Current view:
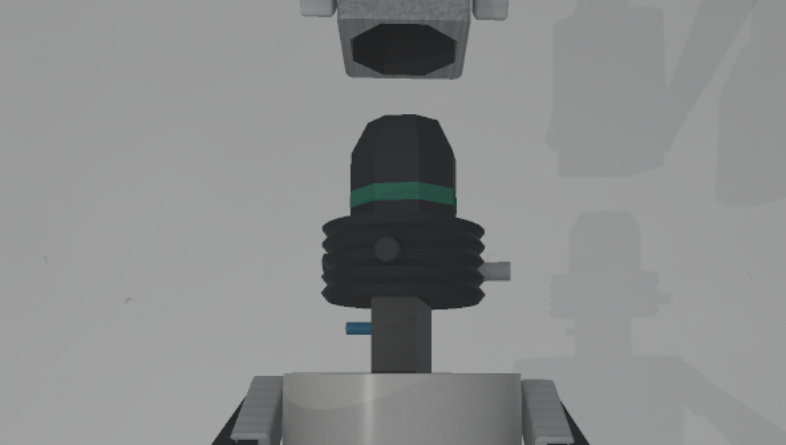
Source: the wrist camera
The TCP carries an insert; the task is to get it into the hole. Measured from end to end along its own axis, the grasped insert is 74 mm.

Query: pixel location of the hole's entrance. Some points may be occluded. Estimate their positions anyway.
[403, 51]
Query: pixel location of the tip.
[404, 126]
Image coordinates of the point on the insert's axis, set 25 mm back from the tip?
[404, 259]
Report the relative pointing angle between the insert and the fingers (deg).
61
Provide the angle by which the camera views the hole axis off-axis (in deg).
62
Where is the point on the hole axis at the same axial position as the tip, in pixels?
[402, 116]
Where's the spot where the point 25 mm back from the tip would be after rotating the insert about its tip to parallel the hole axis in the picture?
[402, 257]
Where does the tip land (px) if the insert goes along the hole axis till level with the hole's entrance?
[405, 62]
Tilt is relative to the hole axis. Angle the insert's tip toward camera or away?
away
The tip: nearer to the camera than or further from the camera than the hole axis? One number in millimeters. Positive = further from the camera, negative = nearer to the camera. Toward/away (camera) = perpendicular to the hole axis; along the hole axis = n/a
4
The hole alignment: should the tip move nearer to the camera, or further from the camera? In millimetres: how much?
4 mm nearer
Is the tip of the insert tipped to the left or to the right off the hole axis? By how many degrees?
1 degree left
